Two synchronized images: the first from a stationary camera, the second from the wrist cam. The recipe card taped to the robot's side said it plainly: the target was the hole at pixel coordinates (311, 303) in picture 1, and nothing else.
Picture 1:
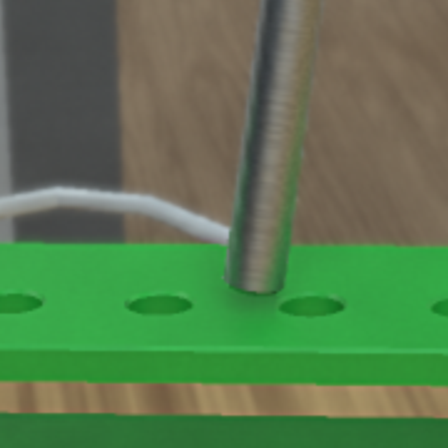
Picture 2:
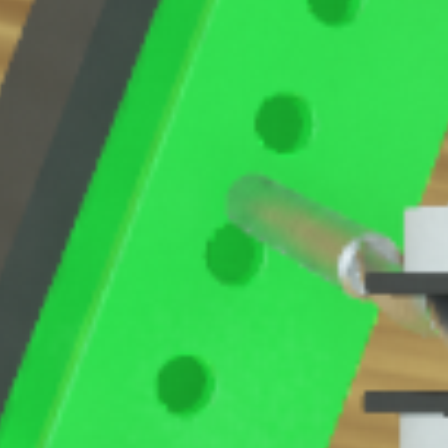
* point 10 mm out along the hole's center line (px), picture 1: (310, 203)
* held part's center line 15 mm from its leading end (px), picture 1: (274, 134)
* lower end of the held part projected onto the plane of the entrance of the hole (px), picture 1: (253, 308)
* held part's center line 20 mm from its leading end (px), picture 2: (318, 238)
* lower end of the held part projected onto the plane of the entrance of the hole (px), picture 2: (244, 200)
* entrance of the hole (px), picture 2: (237, 254)
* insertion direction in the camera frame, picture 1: [0.02, 0.93, 0.36]
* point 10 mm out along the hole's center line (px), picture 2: (269, 259)
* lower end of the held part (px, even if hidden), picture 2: (251, 201)
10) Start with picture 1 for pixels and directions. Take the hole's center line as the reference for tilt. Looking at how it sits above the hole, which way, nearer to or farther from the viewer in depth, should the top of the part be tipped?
Toward the viewer
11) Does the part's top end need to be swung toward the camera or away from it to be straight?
The top end needs to be swung toward the camera.
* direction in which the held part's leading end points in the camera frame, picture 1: [-0.13, 0.94, 0.32]
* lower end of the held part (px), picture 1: (253, 287)
